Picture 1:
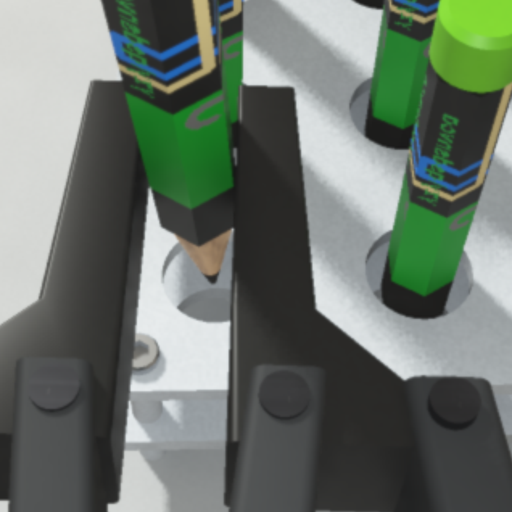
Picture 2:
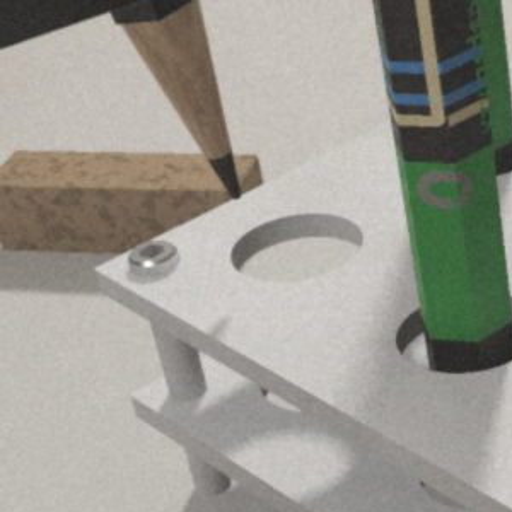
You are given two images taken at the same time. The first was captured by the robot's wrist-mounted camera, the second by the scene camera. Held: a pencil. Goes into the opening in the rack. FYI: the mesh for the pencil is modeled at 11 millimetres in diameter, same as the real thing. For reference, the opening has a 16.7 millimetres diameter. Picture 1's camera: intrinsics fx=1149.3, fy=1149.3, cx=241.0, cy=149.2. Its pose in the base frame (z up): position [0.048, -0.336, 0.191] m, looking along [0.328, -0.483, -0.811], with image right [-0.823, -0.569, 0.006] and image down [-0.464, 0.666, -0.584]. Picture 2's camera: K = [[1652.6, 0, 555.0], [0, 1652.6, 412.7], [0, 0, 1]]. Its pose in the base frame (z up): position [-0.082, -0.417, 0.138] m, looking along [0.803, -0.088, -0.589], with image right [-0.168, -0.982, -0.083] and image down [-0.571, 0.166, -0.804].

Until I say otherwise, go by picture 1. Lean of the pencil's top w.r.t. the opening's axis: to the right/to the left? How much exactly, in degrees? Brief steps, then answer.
Leading end at [212, 280]
50 mm back along its center line: [182, 112]
If it were straight, that would be at [206, 54]
The difference has a component of 25.1 px to the left
At about 9.34 px/mm, that's 25.1 / 9.34 = 2.7 mm
Its top leans asin(2.7 / 50) = 3° that way, so its leading end points to the right
Answer: left, 3°
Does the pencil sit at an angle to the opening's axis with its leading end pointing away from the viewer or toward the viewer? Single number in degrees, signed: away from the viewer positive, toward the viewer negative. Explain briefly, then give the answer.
If it were straight, the pencil would be seen about 29° from end-on
It's seen about 21° from end-on
Its top leans 29 - 21 = 8° toward the viewer, so its leading end points away from the viewer
Answer: 8
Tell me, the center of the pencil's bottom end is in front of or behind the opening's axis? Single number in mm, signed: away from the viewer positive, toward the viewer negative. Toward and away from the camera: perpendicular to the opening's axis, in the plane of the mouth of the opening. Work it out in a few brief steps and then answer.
Picture 1: leading end at [212, 280], opening at [215, 274]
Picture 2: leading end at [237, 197], opening at [296, 246]
Let g be the gap along the axis, d the offset away from picture 1's camera, and s the offset to the right in picture 1
s ≈ -0.4 mm
In picture 1 it looks -0.9 mm out along the axis: 0.49 g + 0.87 d = -0.9
In picture 2 it looks 7.0 mm out along the axis: 0.87 g + 0.27 d - 0.41 s = 7.0
Solving: g = 9.9 mm, d = -6.6 mm
Answer: -6.6
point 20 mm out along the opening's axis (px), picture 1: [213, 203]
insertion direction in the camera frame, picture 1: [-0.01, 0.58, 0.81]
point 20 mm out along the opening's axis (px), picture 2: [267, 100]
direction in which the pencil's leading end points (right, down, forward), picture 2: [0.22, 0.74, 0.63]
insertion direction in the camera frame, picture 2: [0.08, 0.80, 0.59]
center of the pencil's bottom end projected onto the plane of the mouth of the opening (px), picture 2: [252, 268]
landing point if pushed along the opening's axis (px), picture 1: [213, 312]
